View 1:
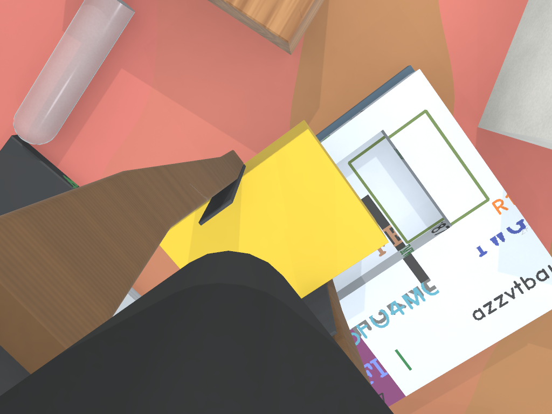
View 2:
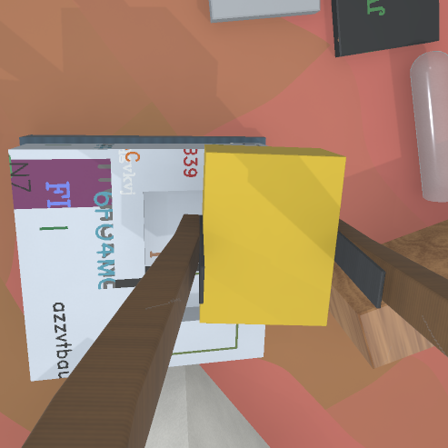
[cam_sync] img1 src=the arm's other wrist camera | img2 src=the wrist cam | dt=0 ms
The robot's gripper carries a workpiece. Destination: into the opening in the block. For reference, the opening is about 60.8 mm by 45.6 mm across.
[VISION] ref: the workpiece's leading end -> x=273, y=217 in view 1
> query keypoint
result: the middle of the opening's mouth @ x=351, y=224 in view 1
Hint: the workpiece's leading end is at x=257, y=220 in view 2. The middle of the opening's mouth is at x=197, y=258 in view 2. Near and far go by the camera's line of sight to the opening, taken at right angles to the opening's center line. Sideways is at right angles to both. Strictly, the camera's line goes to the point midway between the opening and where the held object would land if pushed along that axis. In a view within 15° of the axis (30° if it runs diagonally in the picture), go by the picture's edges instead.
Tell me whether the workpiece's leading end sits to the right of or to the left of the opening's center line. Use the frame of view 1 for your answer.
Left
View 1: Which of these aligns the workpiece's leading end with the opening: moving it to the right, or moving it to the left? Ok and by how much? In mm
29.7 mm right
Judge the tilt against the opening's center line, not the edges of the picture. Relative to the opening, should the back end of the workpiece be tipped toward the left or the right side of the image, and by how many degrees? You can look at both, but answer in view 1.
Toward the left side, 5 degrees
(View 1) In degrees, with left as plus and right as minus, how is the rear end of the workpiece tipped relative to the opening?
-5°
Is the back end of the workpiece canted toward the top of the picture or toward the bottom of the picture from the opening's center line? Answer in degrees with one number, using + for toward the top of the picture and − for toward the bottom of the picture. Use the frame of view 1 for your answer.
-7
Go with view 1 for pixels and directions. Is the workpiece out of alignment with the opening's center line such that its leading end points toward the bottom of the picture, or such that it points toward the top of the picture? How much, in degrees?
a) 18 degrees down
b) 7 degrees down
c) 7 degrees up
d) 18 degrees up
c
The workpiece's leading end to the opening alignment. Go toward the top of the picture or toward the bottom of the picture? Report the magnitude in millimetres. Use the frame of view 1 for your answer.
4.9 mm down
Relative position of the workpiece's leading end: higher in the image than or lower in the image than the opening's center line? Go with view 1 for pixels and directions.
Higher
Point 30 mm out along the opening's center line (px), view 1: x=358, y=244
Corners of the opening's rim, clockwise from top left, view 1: x=255, y=223, x=383, y=129, x=452, y=225, x=323, y=311
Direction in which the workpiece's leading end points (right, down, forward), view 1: [0.01, -0.30, 0.95]
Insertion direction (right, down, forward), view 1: [0.10, -0.18, 0.98]
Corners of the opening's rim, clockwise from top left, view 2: x=143, y=191, x=251, y=189, x=245, y=316, x=145, y=324
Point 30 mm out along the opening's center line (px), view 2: x=209, y=294
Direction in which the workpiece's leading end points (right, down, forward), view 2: [-0.01, -0.19, 0.98]
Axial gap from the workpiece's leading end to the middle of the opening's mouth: 12.8 mm
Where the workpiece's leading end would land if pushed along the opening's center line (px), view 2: x=248, y=210
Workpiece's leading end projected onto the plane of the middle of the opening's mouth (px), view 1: x=276, y=210
